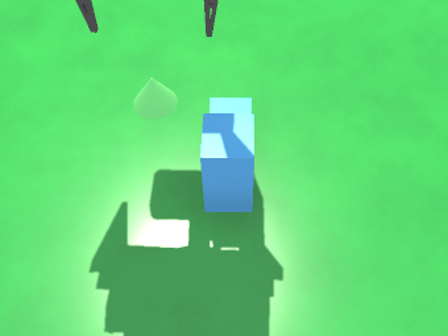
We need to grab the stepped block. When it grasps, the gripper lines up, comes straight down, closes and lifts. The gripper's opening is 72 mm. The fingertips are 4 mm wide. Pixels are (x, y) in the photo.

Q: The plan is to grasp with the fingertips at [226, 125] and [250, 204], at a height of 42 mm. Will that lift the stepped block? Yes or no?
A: Yes
